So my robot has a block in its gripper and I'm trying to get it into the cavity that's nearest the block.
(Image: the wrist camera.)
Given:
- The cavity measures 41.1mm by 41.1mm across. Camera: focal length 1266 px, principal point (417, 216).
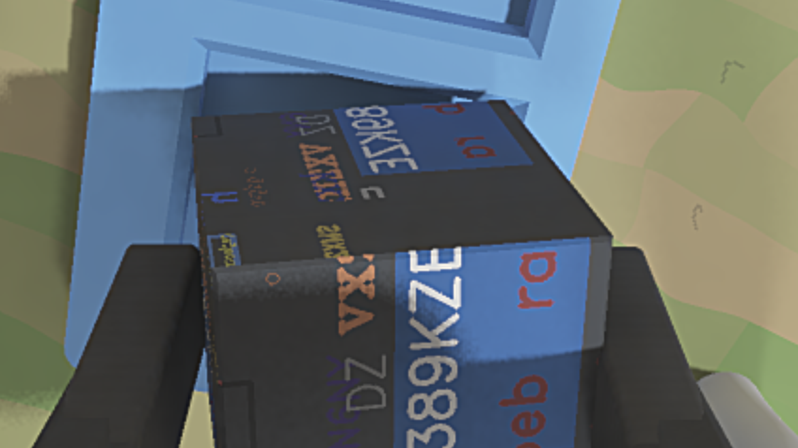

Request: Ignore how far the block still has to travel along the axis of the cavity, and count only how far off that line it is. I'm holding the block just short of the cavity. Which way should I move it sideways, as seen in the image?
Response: Left.
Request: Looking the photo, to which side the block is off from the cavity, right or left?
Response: Right
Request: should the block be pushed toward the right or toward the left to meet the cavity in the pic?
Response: toward the left
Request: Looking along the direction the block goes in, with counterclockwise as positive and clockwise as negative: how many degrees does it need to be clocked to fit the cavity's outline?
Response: -11°
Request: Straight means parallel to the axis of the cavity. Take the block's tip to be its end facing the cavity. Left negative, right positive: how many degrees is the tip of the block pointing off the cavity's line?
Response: -11°
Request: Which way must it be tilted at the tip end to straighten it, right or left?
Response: right
